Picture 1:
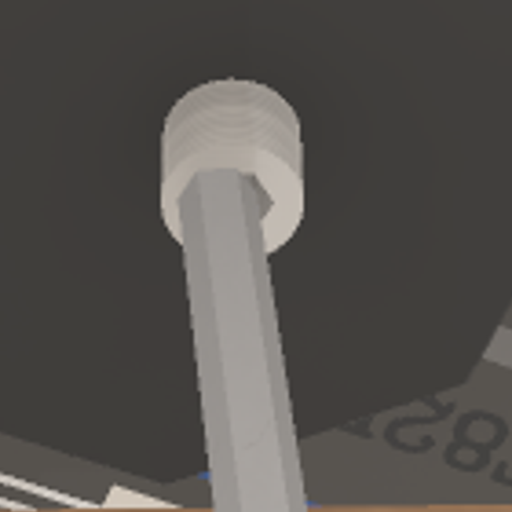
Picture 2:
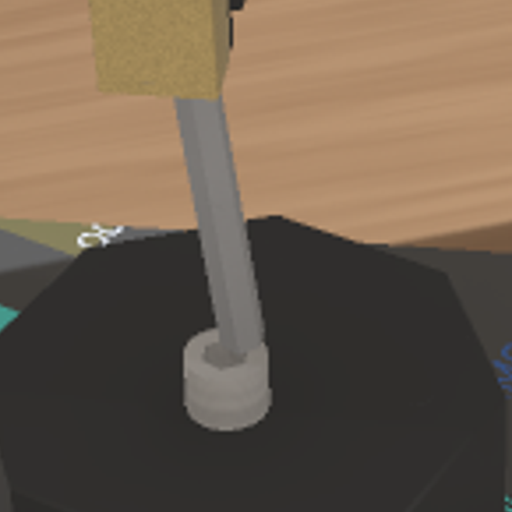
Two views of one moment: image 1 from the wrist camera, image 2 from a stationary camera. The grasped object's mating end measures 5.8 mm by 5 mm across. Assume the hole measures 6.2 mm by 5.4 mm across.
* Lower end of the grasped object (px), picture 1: x=216, y=192
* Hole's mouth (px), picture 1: x=232, y=203
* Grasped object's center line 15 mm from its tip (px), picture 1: x=237, y=345
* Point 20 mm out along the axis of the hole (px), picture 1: x=234, y=393
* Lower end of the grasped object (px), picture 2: x=242, y=340
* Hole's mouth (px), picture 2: x=225, y=354
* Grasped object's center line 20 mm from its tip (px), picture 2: x=220, y=221
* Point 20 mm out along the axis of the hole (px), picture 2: x=218, y=226
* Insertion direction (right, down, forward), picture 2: [0.01, 0.76, 0.65]
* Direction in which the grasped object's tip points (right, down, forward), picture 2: [0.11, 0.69, 0.71]
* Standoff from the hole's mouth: 1.5 mm
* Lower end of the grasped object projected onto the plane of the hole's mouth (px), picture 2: x=243, y=349
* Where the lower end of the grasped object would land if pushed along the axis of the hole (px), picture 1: x=216, y=179

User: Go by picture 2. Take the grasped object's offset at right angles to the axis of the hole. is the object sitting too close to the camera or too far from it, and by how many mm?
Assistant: too far from the camera, 0.7 mm

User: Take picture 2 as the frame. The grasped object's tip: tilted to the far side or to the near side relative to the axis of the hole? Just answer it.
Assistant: Far side

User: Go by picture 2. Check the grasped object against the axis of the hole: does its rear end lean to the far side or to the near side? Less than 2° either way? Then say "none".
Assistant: Near side

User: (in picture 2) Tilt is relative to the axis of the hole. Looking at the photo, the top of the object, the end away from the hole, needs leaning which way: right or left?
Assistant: right

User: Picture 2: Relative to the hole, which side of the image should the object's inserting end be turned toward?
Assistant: Left

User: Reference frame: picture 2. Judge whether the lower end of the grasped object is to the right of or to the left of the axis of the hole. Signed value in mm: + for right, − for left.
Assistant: 2.3

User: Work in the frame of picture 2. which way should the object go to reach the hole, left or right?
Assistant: left

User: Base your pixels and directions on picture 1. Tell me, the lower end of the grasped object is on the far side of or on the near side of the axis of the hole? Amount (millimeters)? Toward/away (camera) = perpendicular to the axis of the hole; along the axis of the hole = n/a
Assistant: 2.1 mm to the near side

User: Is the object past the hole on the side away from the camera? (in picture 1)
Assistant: No
